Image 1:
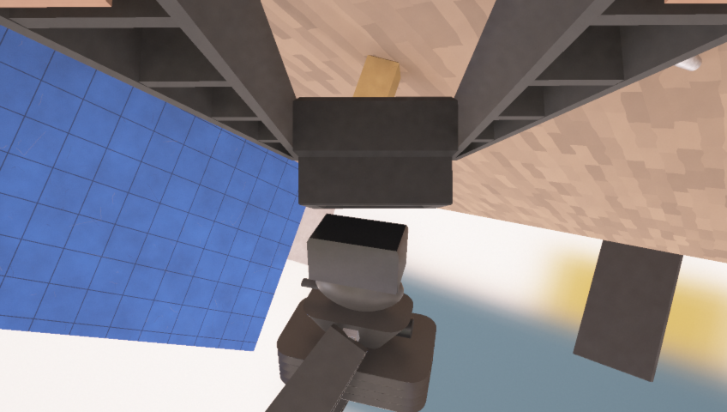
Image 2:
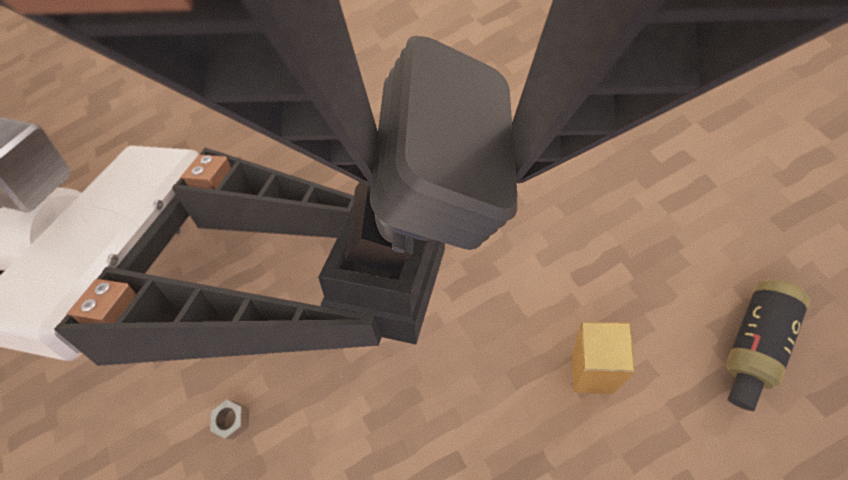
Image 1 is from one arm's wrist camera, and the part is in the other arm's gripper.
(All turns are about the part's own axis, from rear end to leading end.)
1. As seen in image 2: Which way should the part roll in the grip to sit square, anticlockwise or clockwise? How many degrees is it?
Anticlockwise, 2°
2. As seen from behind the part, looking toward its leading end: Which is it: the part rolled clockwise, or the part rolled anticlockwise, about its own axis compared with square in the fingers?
Clockwise
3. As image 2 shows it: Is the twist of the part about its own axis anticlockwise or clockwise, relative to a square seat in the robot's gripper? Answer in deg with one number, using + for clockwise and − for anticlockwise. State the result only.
+2
